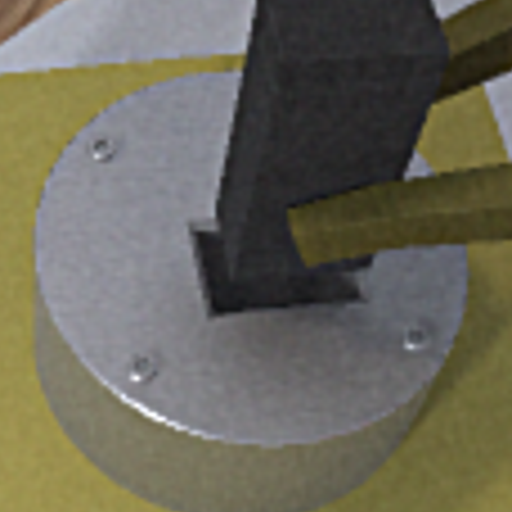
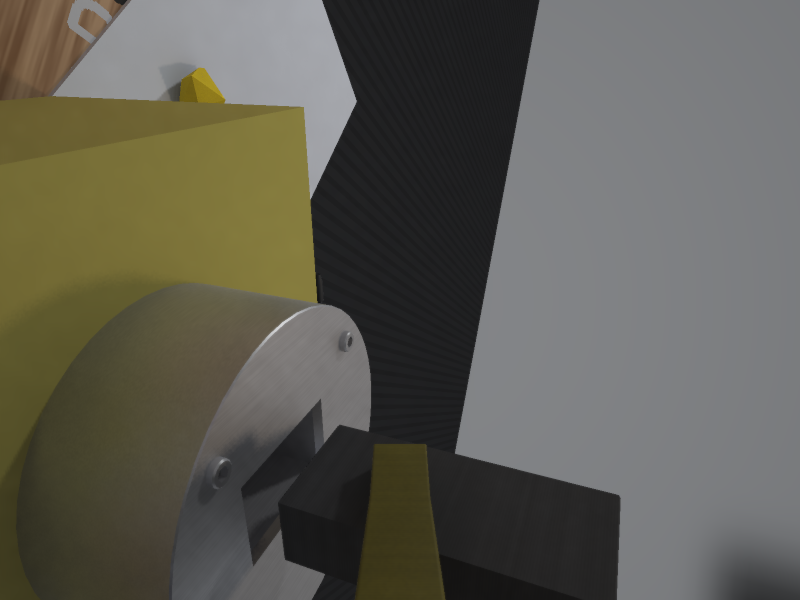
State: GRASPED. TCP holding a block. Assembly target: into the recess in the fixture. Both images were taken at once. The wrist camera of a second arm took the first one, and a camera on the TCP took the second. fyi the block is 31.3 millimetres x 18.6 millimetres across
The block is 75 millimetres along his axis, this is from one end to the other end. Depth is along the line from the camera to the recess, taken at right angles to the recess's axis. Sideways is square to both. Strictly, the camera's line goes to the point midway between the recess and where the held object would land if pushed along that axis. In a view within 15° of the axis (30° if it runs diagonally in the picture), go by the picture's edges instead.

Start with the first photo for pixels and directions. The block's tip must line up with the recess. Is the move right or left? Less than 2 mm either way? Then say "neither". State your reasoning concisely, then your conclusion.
Leading end at [291, 241], recess at [280, 260]
Gap along the axis ≈ 7.8 mm
Pushed straight in, it lands at [286, 260]
Its miss has a component of 5.4 px right
Scale that way ≈ 4.46 px/mm
Offset = 5.4 / 4.46 = 1.2 mm
=> neither
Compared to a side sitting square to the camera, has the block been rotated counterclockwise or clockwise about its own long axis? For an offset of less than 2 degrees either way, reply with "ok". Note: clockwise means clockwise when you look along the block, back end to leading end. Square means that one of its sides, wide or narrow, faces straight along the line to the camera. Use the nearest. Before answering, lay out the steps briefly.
Across its leading end, its midline runs from [224, 247] to [357, 235]
Square to the camera, that would run from [225, 221] to [357, 261]
So it's rolled about 26° counterclockwise
=> Counterclockwise
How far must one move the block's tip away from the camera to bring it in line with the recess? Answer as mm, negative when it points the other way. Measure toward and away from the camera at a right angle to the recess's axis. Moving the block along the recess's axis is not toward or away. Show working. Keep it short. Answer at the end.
The first photo: leading end at [291, 241], recess at [280, 260]
The second photo: leading end at [312, 487], recess at [289, 476]
Let g be the gap along the axis, d the offset away from the first photo's camera, and s the offset to the right in the first photo
s ≈ 1.2 mm
In the first photo it looks 4.8 mm out along the axis: 0.55 g + 0.83 d = 4.8
In the second photo it looks 6.6 mm out along the axis: 0.9 g + 0.16 d - 0.4 s = 6.6
Solving: g = 7.8 mm, d = 0.6 mm
=> -0.6
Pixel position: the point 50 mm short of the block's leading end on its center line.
[332, 99]
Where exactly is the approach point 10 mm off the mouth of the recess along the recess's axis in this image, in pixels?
[287, 236]
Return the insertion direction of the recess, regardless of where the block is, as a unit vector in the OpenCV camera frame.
[-0.03, 0.43, 0.90]
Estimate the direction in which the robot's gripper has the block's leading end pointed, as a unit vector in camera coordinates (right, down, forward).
[-0.03, 0.43, 0.90]
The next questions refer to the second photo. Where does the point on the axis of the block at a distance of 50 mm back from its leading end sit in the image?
[501, 543]
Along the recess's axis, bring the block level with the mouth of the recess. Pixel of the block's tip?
[286, 479]
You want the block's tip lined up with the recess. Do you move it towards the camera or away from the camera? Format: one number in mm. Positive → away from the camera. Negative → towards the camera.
0.9
